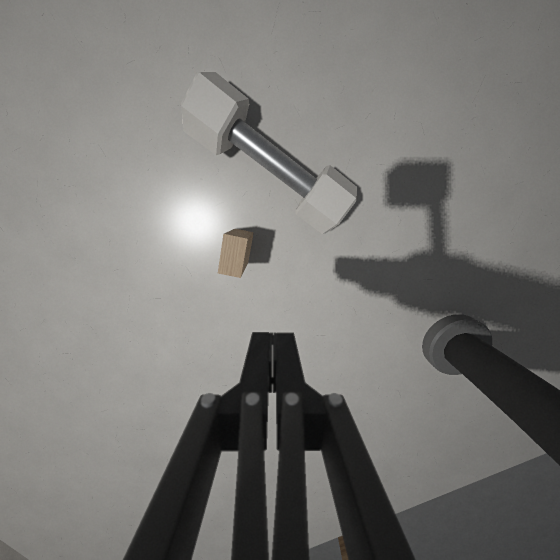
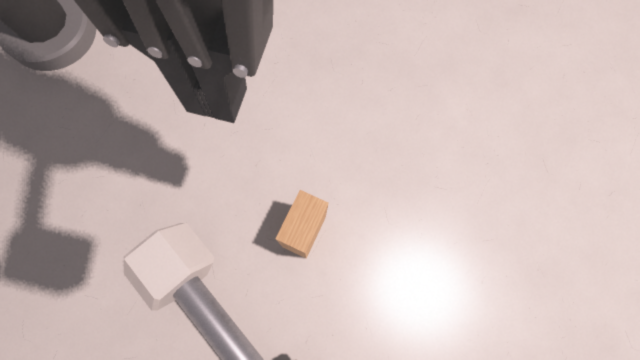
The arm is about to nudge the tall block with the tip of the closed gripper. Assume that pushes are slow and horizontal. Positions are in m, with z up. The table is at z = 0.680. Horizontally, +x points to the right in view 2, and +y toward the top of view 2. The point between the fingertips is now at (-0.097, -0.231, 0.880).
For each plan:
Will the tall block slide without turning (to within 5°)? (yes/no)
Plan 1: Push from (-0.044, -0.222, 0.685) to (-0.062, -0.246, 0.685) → no
